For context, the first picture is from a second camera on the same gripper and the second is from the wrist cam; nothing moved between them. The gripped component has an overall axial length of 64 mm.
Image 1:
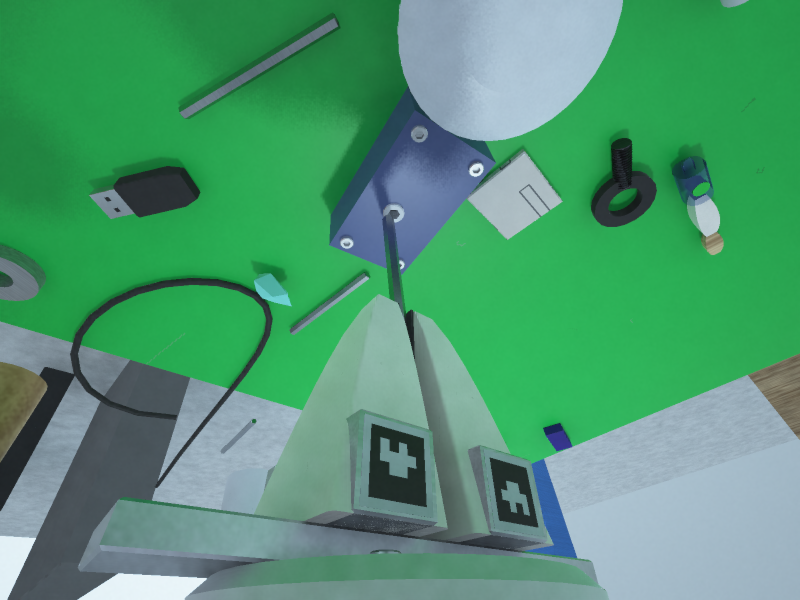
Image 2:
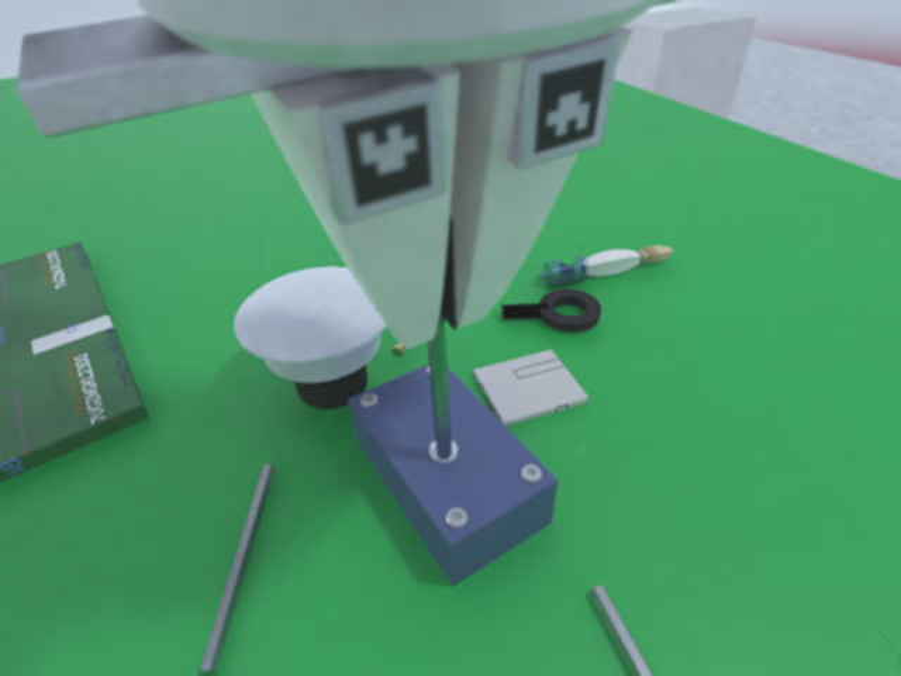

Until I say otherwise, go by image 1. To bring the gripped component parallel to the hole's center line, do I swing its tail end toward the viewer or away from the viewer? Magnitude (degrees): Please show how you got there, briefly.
If it were straight, the gripped component would be seen about 36° from end-on
It's seen about 35° from end-on
Its tail end leans 36 - 35 = 1° toward the viewer, so its leading end points away from the viewer
Final answer: Away, 1°
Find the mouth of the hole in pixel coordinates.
(393, 214)
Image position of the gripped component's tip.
(388, 219)
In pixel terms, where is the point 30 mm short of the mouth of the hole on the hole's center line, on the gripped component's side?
(400, 265)
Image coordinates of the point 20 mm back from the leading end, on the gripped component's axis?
(391, 251)
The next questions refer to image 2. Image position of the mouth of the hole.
(443, 448)
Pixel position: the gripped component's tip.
(444, 454)
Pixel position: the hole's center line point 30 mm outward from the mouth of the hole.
(438, 375)
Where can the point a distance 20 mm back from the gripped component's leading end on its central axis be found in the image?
(441, 407)
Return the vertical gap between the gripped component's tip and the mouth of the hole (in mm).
0.7 mm
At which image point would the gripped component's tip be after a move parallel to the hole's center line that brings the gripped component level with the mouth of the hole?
(444, 455)
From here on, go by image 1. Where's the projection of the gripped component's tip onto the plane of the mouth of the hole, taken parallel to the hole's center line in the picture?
(387, 217)
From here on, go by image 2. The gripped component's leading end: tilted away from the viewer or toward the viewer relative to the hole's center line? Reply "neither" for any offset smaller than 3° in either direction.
neither
